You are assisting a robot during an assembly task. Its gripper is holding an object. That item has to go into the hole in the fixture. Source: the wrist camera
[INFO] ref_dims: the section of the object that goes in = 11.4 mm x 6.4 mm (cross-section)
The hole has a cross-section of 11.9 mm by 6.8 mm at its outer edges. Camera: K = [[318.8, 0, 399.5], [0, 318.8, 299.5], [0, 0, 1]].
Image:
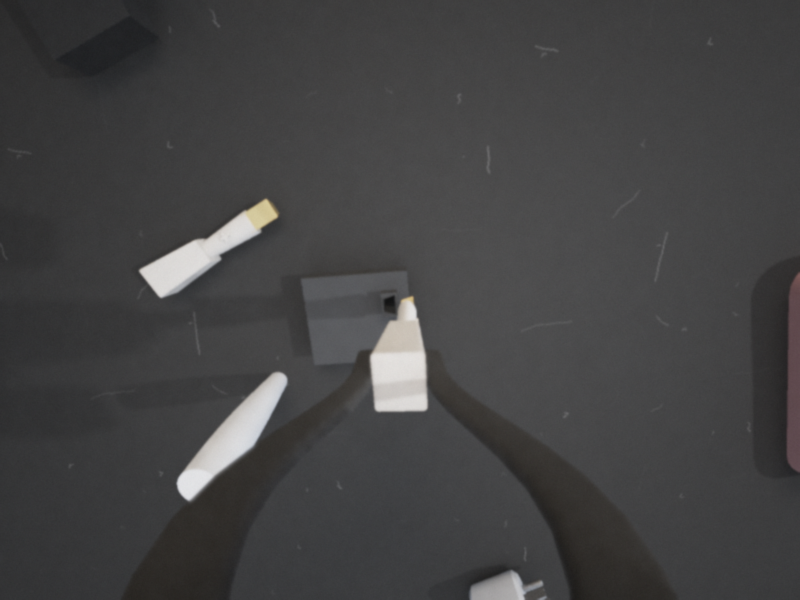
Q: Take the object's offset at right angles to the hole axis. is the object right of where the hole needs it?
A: yes
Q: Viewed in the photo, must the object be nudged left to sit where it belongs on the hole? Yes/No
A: Yes
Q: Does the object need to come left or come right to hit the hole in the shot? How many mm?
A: Left, 10.6 mm
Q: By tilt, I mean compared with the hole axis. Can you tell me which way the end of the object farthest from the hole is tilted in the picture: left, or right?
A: Left
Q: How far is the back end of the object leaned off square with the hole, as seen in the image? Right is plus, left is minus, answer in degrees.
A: -3°
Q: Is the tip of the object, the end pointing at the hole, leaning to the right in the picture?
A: Yes
